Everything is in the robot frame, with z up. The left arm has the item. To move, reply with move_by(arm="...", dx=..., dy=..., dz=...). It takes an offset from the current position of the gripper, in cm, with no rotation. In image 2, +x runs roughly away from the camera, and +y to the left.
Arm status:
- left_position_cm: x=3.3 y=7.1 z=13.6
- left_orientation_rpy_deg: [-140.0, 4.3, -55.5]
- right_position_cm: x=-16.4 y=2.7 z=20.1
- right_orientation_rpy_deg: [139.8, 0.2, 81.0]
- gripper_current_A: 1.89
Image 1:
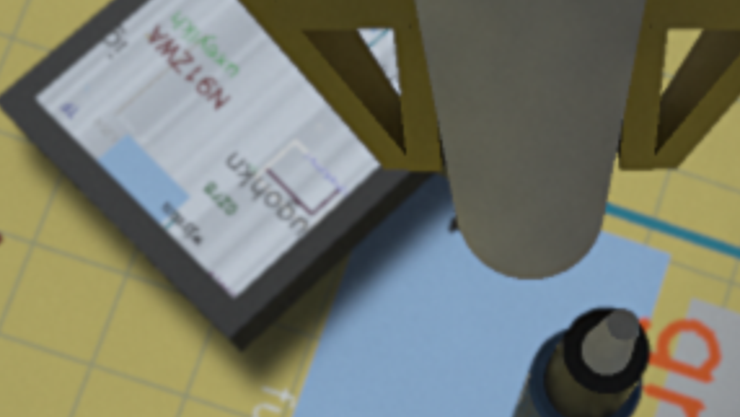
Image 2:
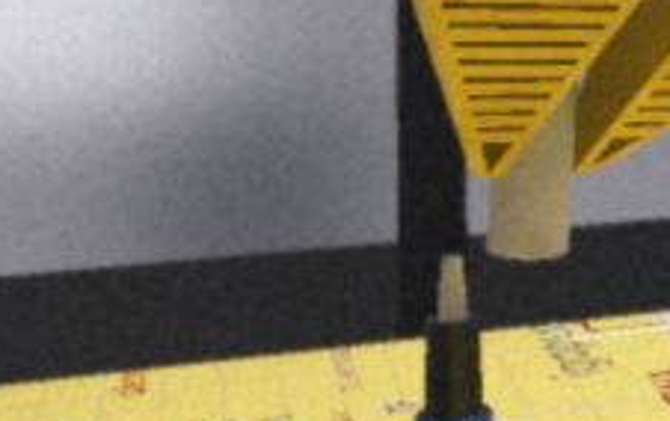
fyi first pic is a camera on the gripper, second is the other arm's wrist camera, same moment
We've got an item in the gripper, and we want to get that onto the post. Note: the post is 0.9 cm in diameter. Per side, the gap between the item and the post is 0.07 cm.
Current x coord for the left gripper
3.3
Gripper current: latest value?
1.89 A
